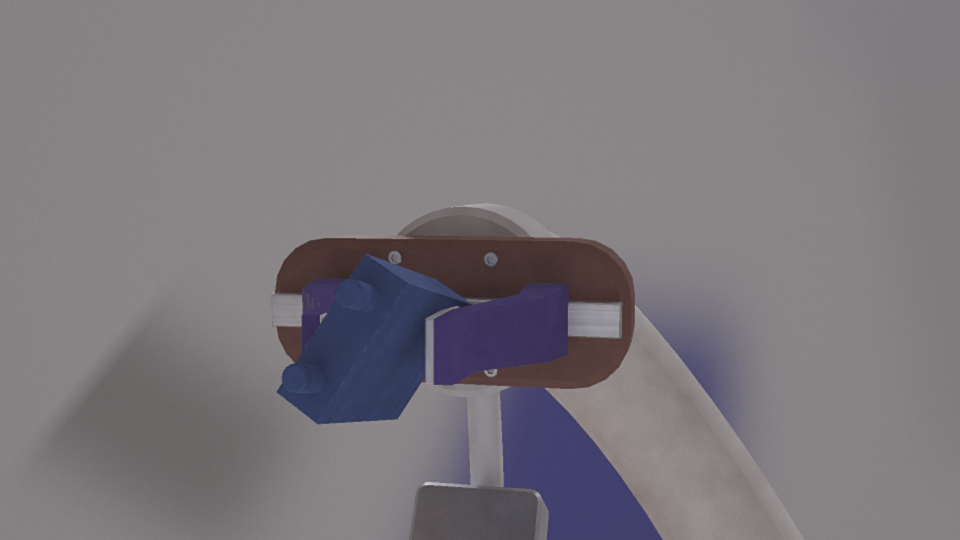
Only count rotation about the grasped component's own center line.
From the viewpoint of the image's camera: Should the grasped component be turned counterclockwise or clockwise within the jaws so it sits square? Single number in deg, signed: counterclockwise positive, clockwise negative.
32
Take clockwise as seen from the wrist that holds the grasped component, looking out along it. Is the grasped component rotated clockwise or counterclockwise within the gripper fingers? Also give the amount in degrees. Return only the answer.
Counterclockwise, 32 degrees
